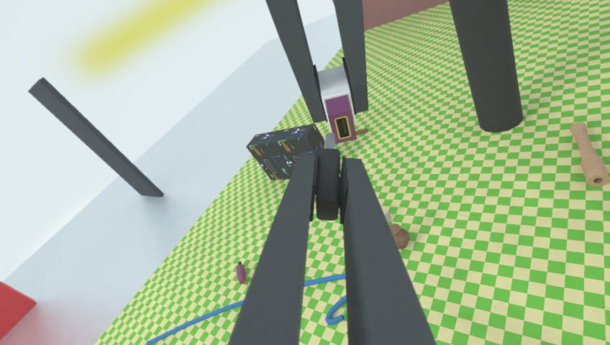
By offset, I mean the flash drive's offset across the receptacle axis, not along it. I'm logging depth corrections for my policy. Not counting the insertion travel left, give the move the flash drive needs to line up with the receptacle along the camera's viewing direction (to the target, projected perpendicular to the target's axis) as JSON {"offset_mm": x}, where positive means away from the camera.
{"offset_mm": -2.2}

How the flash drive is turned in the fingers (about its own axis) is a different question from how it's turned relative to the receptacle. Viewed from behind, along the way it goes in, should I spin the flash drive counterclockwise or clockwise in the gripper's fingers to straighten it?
clockwise

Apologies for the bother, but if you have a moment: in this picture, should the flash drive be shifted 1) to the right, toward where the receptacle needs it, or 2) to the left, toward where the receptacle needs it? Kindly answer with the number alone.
1

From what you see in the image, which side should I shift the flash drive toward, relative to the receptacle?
The right

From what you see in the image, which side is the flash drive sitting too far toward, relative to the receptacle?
The left

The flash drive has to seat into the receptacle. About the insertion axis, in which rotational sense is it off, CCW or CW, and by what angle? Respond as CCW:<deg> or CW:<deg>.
CW:11

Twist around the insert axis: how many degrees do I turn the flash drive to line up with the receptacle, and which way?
11°, counterclockwise

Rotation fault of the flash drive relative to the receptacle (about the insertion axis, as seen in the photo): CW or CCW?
CW

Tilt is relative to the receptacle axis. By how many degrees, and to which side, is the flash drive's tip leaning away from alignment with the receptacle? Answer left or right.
8 degrees, right

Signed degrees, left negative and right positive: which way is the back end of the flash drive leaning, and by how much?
-8°
